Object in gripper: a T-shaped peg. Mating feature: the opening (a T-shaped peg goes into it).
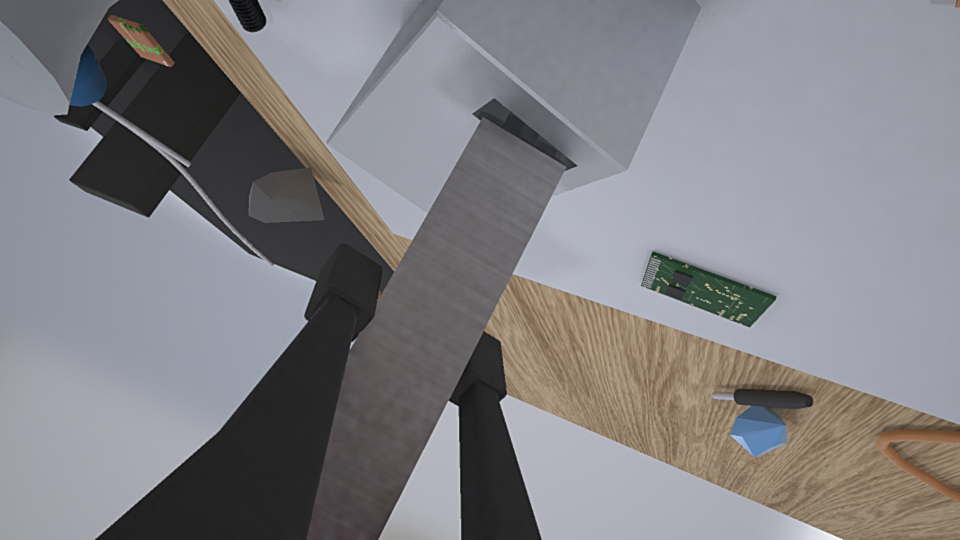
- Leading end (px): (513, 155)
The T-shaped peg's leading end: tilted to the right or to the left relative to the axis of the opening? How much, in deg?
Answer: 0°
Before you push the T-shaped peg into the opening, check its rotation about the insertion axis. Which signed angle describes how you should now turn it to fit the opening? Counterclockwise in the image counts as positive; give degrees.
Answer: -15°
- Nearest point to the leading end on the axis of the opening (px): (508, 149)
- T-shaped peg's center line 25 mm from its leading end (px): (456, 261)
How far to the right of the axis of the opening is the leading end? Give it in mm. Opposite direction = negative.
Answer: 1.5
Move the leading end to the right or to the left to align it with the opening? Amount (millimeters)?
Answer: 1.5 mm left
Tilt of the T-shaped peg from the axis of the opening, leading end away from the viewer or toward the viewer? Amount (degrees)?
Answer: 1° toward
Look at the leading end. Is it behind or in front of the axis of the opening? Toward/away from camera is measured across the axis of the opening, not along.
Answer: Behind
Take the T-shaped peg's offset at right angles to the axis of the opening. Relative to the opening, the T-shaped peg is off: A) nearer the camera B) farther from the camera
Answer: B
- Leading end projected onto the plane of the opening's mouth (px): (514, 154)
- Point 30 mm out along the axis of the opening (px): (440, 276)
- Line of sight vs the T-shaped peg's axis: 62°
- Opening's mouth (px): (509, 147)
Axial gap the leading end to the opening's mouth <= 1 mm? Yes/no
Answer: Yes
